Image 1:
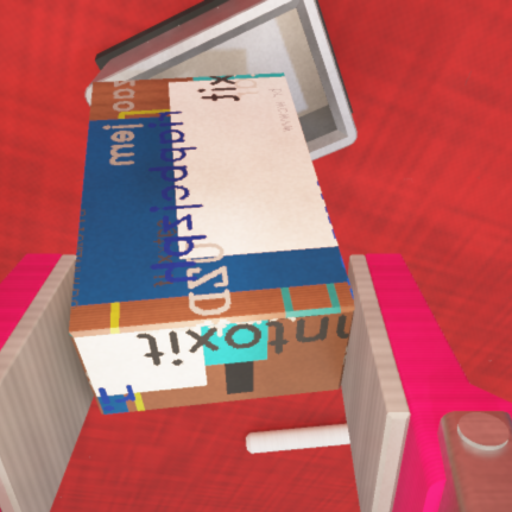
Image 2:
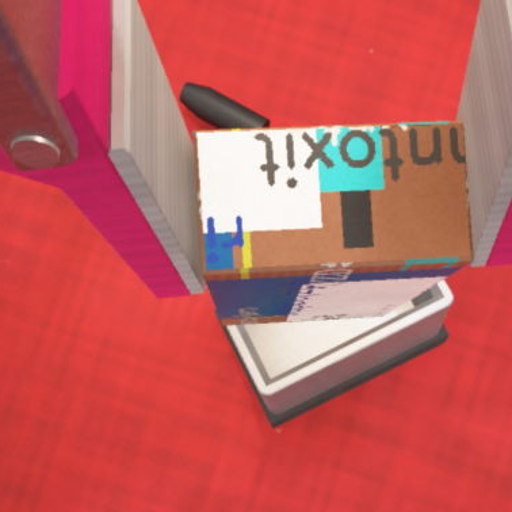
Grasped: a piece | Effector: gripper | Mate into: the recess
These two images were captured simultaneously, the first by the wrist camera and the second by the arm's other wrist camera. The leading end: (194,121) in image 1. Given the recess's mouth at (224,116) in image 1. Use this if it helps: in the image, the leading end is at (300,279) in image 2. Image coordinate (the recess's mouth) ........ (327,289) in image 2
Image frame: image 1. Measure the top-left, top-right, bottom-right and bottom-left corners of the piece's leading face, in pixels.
(96,83), (280,74), (277,154), (114,165)

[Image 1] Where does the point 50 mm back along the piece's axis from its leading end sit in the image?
(210,273)

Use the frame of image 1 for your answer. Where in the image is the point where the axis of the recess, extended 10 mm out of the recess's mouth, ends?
(222,130)

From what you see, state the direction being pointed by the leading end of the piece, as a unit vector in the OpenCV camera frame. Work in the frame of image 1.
[-0.14, -0.78, 0.61]

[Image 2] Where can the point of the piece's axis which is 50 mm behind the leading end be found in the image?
(321,230)

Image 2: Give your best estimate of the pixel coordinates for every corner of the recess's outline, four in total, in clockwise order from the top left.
(223,285), (383,206), (434,294), (269,376)

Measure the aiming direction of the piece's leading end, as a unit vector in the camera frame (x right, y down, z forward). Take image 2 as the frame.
[-0.07, 0.00, 1.00]

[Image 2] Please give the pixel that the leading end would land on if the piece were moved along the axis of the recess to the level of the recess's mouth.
(302,289)

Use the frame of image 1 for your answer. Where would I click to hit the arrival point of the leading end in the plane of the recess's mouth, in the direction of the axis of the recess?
(196,113)

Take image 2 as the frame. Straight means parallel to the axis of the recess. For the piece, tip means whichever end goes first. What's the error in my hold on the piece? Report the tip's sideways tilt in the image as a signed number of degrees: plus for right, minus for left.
-6°

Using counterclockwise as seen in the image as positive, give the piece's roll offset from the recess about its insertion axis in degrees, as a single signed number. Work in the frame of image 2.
-23

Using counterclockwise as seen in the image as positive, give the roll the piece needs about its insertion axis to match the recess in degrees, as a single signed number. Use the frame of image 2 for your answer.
23

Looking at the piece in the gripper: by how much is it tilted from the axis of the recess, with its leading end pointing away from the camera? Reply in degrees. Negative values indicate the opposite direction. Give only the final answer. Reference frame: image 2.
13

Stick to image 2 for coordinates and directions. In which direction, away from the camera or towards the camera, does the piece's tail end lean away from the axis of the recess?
Towards

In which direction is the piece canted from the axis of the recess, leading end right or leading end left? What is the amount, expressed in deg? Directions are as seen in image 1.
Left, 10 deg

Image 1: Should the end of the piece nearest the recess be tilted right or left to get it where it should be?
right
